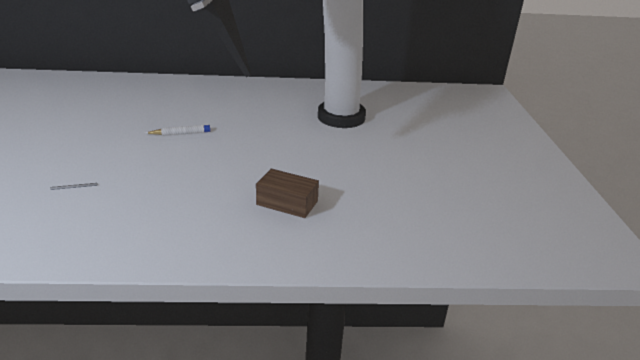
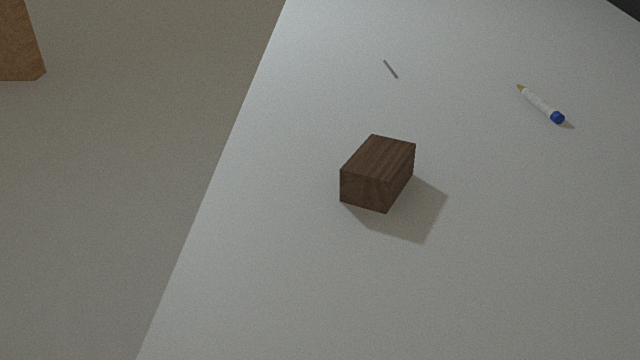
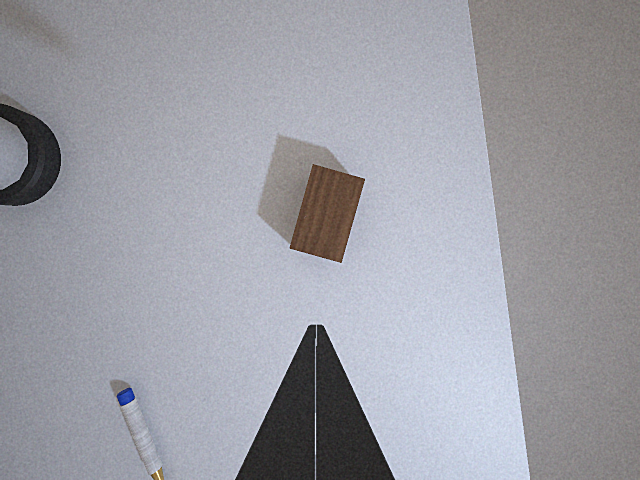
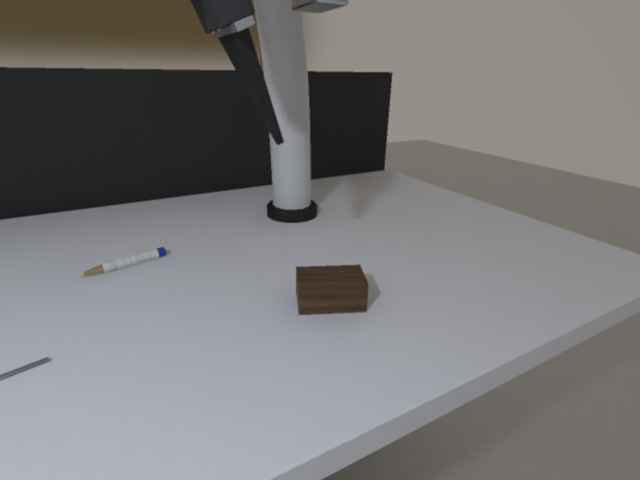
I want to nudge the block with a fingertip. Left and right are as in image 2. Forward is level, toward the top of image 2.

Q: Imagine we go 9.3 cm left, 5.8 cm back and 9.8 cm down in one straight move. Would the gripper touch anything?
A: No
